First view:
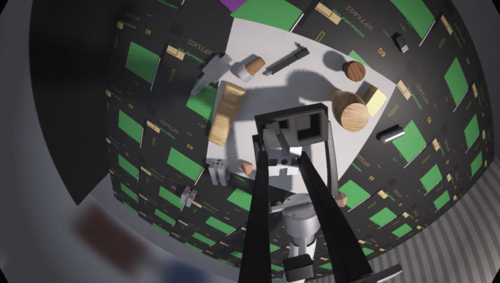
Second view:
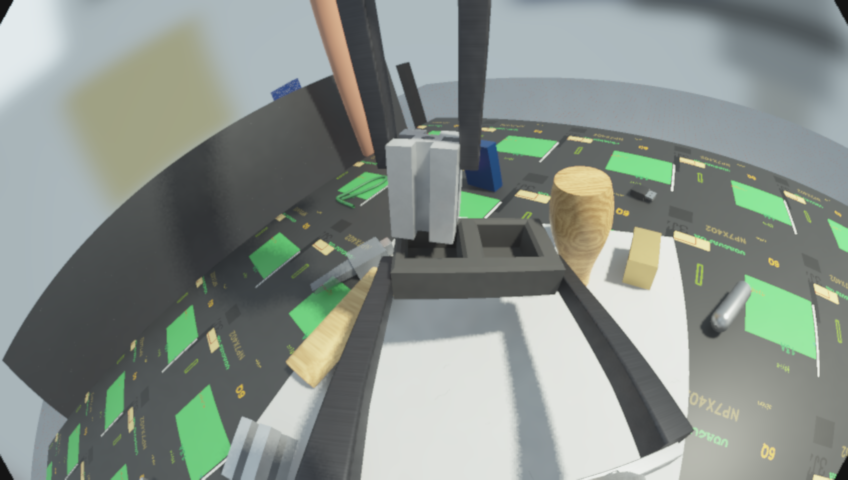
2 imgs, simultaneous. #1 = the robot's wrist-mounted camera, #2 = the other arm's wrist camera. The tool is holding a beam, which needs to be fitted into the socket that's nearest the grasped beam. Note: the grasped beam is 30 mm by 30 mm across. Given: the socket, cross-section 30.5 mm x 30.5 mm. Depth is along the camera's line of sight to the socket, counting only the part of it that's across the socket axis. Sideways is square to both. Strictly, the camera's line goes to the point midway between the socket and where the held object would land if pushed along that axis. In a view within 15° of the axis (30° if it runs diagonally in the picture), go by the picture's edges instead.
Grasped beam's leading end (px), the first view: (275, 140)
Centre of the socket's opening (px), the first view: (276, 134)
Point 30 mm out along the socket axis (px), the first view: (281, 147)
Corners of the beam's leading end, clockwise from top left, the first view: (263, 128), (289, 128), (287, 151), (262, 152)
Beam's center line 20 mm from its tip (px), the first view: (279, 149)
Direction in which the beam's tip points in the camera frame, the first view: [-0.04, -0.43, 0.90]
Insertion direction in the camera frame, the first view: [-0.05, -0.47, 0.88]
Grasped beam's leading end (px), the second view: (427, 224)
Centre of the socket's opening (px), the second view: (433, 237)
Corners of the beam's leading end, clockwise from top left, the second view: (407, 208), (459, 213), (452, 244), (391, 236)
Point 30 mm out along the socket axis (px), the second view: (433, 189)
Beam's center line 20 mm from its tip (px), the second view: (427, 189)
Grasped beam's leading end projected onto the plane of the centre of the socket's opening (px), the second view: (427, 240)
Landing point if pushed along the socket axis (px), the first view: (274, 136)

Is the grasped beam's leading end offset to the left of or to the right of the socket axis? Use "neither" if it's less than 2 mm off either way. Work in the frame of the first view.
Left

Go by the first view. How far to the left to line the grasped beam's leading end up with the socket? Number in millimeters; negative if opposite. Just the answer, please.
-3

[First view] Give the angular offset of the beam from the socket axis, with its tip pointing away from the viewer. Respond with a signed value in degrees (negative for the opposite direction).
3

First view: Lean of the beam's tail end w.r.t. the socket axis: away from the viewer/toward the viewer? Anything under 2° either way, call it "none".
Toward

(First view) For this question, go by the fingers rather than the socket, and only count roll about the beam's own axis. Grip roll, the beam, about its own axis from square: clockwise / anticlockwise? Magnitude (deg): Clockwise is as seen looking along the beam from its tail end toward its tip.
0°

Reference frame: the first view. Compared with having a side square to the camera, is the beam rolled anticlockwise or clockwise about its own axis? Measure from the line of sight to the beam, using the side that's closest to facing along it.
Clockwise

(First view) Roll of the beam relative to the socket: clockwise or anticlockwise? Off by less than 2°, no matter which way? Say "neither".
Clockwise

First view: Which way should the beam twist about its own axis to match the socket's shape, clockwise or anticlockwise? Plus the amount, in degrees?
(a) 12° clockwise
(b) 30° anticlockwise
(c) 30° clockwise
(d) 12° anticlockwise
d

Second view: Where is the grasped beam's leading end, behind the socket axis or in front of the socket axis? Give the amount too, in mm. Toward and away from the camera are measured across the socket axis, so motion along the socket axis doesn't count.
3 mm in front
